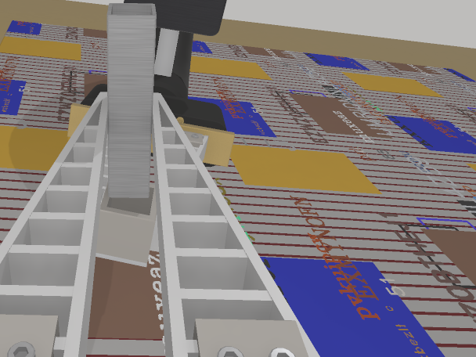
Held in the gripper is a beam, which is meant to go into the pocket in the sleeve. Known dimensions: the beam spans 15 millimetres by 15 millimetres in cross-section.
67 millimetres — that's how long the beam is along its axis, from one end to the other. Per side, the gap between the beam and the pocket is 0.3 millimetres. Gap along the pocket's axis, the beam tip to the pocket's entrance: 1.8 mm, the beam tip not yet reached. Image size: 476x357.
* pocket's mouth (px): x=131, y=197
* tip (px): x=128, y=185
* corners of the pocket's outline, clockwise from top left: x=114, y=180, x=154, y=188, x=149, y=215, x=106, y=206
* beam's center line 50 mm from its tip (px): x=130, y=61
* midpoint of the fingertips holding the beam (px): x=130, y=101
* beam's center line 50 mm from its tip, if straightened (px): x=147, y=65
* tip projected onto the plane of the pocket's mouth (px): x=128, y=189
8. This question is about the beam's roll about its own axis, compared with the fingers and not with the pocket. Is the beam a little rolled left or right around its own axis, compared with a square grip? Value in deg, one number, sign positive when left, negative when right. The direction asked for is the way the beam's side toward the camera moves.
0
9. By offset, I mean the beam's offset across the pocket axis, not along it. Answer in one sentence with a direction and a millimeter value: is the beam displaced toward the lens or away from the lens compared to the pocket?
It is displaced 4.3 mm away from the lens.
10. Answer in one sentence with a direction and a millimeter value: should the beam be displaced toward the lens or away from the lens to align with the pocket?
It should be displaced 4.3 mm toward the lens.
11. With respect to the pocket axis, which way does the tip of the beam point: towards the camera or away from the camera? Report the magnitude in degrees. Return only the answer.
towards, 3°
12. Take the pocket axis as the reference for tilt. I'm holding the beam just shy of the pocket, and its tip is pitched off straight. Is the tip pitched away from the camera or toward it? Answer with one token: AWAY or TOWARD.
TOWARD
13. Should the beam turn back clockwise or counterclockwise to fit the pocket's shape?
clockwise
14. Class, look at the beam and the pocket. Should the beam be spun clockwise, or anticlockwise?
clockwise
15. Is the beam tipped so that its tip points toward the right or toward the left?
Its tip points toward the right.
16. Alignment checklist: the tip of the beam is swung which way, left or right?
right
